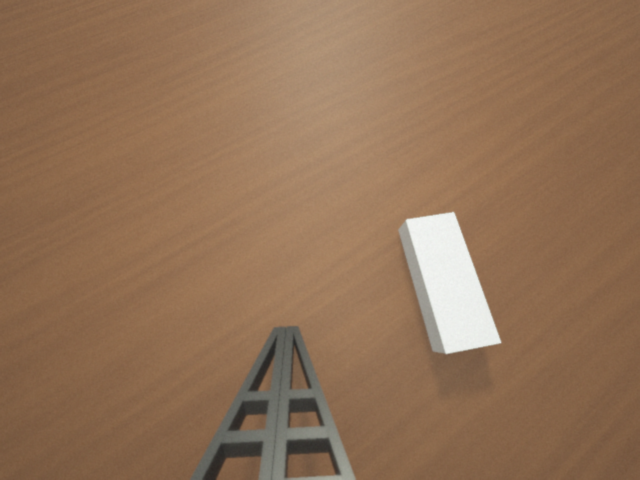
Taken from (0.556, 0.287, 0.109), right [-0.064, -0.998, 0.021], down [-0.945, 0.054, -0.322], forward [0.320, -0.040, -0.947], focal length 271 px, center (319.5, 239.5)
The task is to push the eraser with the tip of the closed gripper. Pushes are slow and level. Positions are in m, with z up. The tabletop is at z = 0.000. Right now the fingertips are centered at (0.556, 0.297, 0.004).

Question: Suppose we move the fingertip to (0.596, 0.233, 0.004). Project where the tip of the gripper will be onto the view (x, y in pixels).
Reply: (434, 222)

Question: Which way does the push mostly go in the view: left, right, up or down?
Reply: right

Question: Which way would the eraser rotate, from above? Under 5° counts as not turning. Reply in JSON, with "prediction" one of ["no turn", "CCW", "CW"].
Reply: {"prediction": "CW"}

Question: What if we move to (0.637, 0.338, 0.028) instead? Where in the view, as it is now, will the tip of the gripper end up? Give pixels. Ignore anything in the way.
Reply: (164, 111)
